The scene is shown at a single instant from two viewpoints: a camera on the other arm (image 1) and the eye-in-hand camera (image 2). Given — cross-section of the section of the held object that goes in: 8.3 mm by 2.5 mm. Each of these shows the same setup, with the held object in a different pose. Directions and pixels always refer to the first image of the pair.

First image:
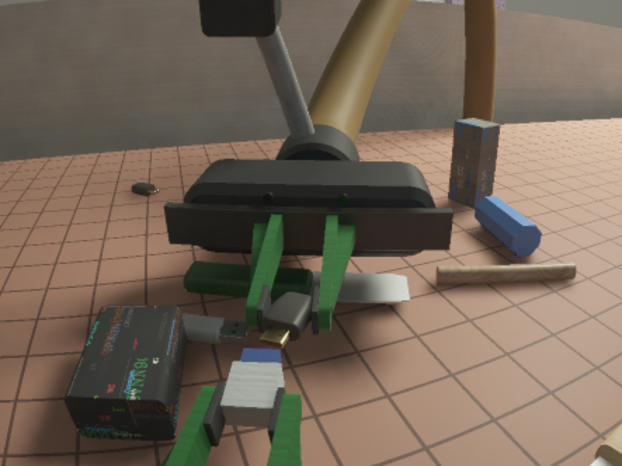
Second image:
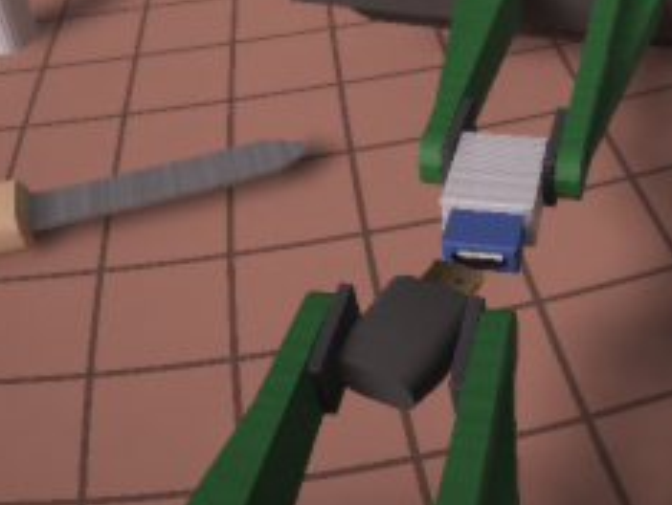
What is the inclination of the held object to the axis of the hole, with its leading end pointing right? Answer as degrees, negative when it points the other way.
-15.5
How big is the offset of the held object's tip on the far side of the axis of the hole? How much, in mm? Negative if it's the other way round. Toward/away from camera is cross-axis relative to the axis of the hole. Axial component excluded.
-1.9
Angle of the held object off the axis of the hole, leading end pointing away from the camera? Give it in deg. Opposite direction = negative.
4.8
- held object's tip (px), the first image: [271, 343]
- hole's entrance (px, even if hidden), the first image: [262, 354]
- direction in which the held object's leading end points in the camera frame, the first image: [-0.23, 0.30, -0.93]

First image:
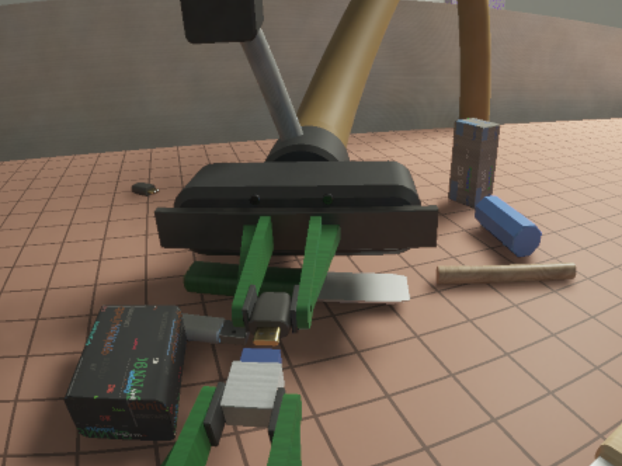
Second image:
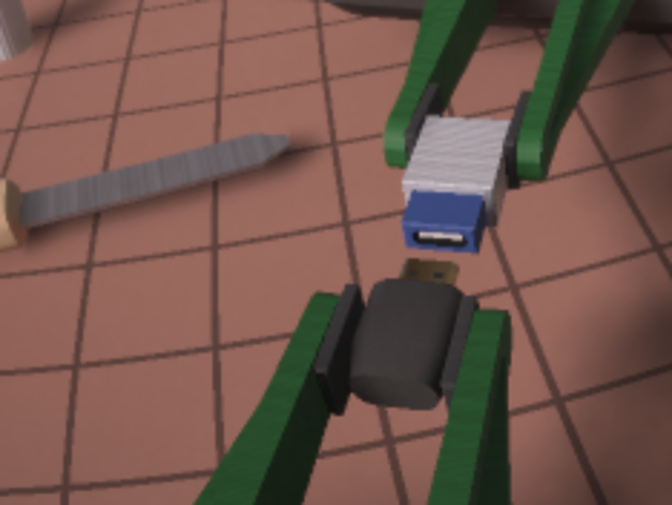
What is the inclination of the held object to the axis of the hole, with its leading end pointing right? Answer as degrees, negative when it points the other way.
0.0
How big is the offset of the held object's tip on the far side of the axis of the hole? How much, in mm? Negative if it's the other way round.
0.0
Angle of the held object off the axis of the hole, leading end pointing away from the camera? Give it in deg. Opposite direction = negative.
0.0
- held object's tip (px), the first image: [265, 343]
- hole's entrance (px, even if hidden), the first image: [262, 354]
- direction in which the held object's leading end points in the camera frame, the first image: [0.05, 0.30, -0.95]

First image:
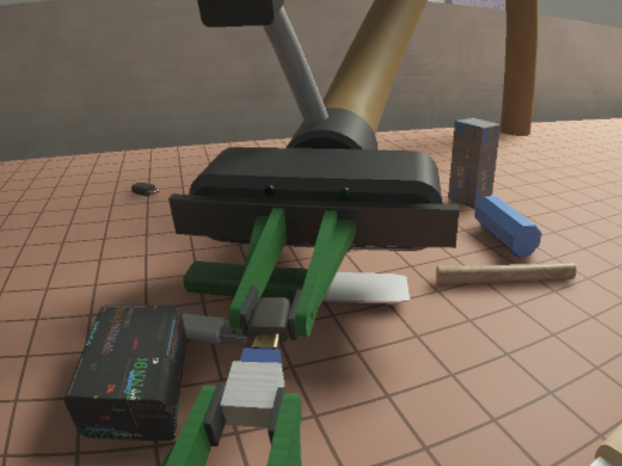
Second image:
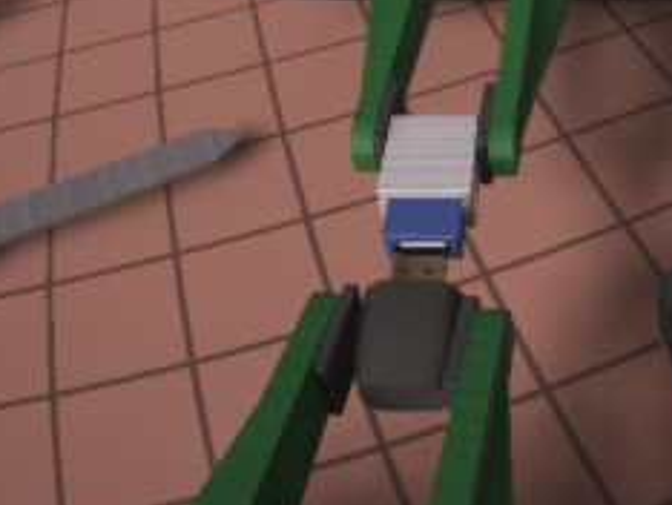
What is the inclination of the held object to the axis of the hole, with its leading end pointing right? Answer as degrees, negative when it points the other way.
0.0
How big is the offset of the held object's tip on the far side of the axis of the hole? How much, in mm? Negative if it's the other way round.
-0.1
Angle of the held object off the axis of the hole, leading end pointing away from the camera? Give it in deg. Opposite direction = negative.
-0.1
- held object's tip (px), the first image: [264, 349]
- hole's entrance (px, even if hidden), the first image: [262, 354]
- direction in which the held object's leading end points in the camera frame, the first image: [0.05, 0.30, -0.95]

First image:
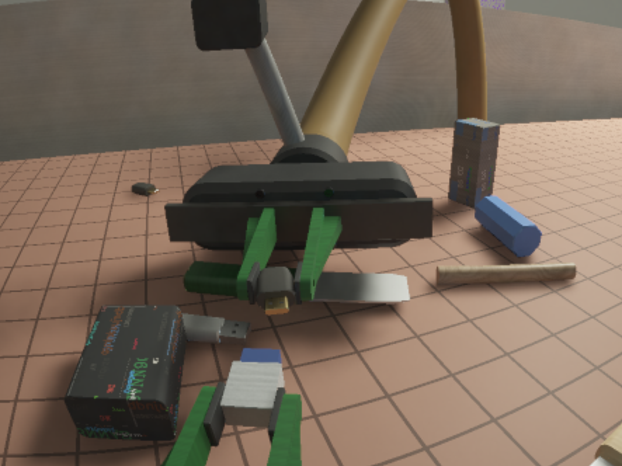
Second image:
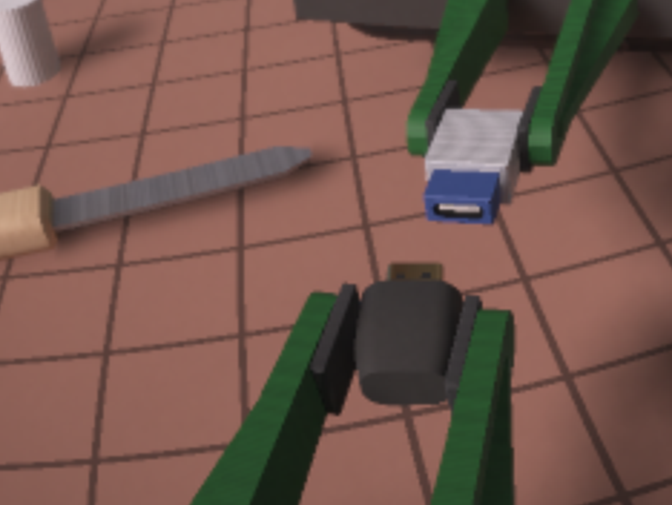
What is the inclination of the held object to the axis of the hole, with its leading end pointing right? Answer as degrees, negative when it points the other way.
9.3
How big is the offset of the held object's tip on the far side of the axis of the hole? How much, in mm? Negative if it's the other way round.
-3.6
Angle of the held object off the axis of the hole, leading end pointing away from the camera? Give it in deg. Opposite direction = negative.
-3.2
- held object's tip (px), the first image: [276, 311]
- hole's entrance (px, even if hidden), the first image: [262, 354]
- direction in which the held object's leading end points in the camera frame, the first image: [0.22, 0.29, -0.93]

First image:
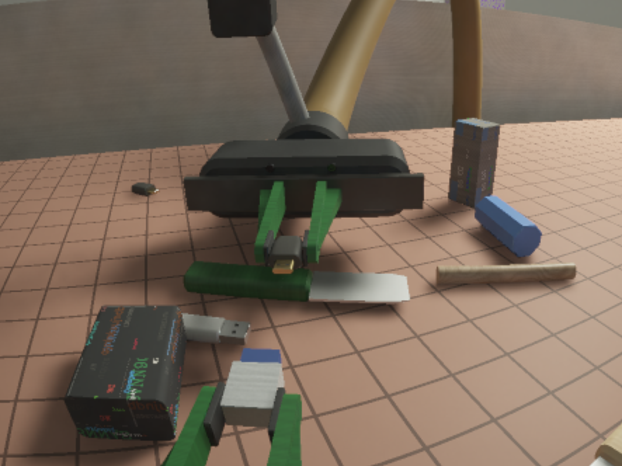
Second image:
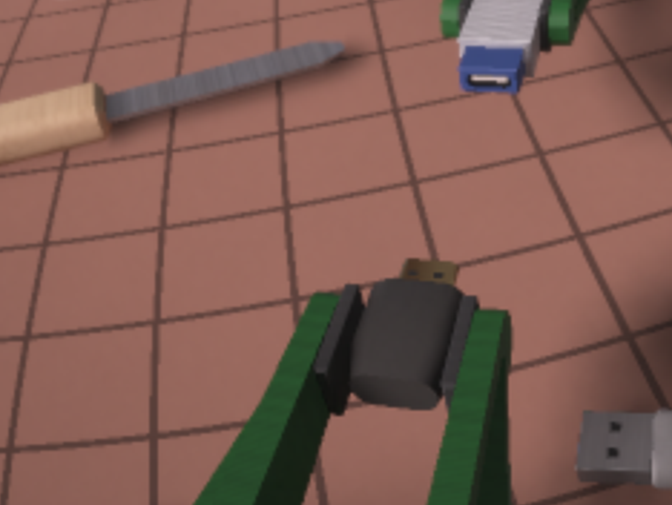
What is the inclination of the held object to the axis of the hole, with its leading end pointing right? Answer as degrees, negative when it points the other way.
0.0
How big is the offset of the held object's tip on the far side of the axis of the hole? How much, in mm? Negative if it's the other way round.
0.0
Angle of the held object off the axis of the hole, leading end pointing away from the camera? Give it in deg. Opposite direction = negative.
0.0
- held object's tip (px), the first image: [282, 271]
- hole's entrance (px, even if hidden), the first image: [262, 354]
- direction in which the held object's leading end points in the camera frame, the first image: [0.05, 0.30, -0.95]

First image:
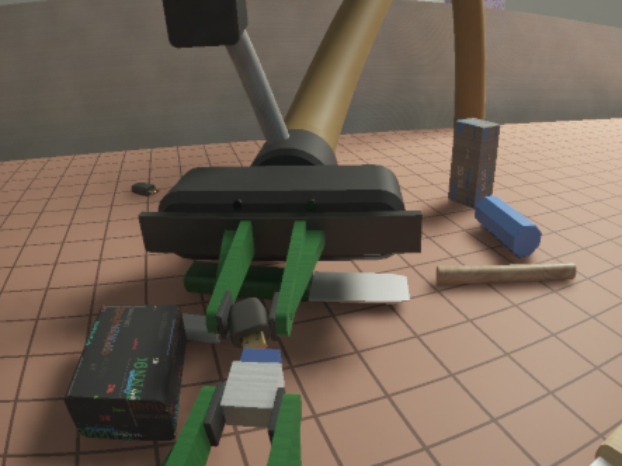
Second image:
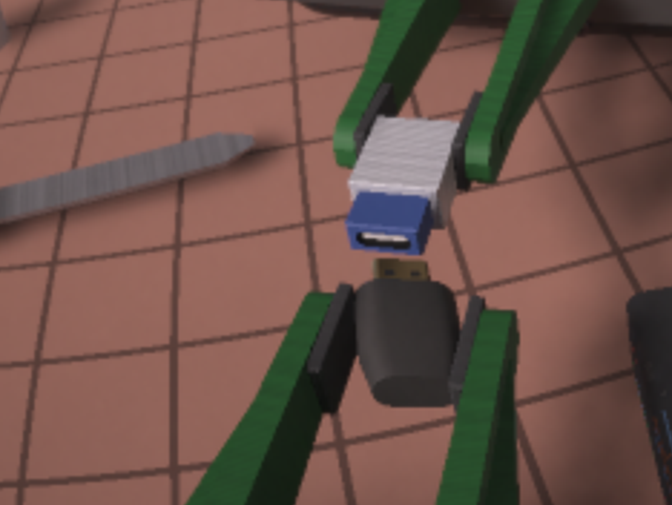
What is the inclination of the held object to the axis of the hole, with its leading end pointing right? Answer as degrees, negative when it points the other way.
17.2
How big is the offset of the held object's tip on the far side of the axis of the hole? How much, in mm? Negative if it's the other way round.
2.0
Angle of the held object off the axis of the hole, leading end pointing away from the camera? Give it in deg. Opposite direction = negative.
-6.0
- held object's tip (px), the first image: [255, 349]
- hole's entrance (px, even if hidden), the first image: [262, 354]
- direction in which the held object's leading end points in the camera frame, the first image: [0.36, 0.28, -0.89]
